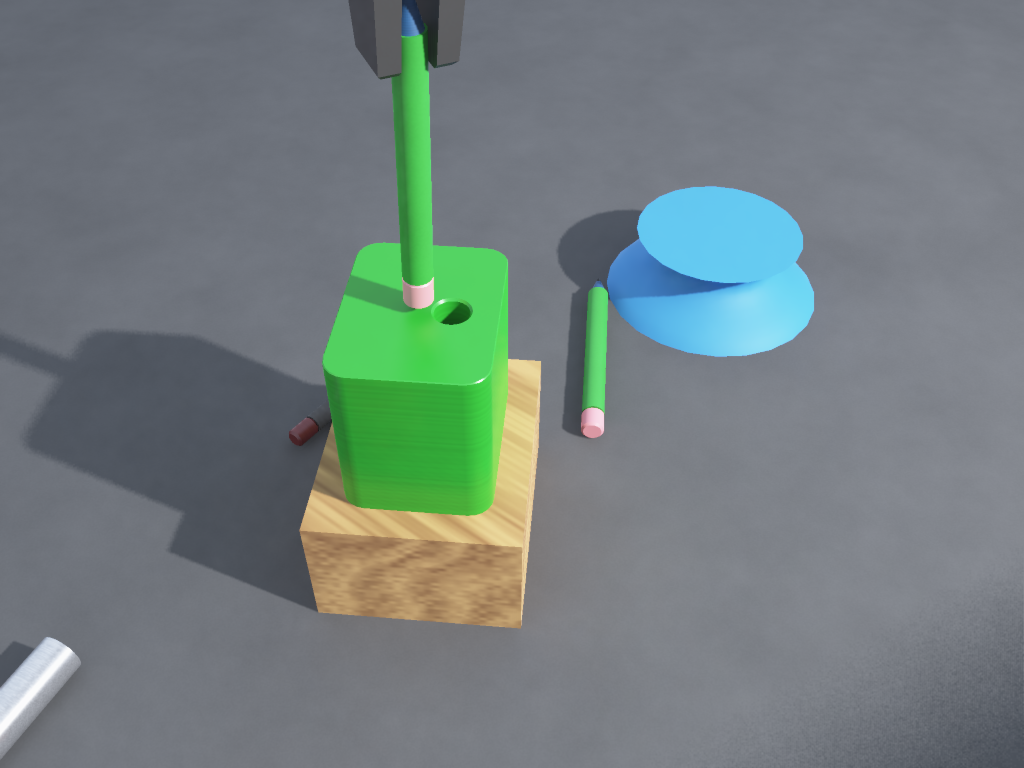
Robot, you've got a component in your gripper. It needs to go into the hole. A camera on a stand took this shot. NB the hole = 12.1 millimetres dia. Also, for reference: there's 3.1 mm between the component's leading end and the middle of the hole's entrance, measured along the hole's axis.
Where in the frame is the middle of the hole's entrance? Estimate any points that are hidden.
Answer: [451, 311]

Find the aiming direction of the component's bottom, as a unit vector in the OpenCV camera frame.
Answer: [-0.04, 0.68, 0.73]

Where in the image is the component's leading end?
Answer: [418, 300]

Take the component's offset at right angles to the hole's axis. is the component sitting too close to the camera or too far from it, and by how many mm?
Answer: too far from the camera, 2.8 mm

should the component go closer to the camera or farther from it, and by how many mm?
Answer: closer to the camera, 2.8 mm

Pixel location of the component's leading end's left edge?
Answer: [406, 300]

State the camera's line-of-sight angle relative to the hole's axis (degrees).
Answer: 50

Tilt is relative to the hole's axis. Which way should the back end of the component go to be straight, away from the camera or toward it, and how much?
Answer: Away from the camera, 3 degrees.

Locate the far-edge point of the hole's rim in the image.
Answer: [451, 299]

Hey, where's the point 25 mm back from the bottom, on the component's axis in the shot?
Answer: [416, 240]

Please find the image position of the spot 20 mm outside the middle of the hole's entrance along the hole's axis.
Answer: [449, 262]

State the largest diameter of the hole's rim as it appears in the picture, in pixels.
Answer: 37

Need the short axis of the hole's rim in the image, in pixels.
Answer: 24

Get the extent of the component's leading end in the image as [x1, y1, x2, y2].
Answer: [406, 292, 430, 308]

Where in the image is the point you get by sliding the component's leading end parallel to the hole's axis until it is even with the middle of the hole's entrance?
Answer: [419, 307]
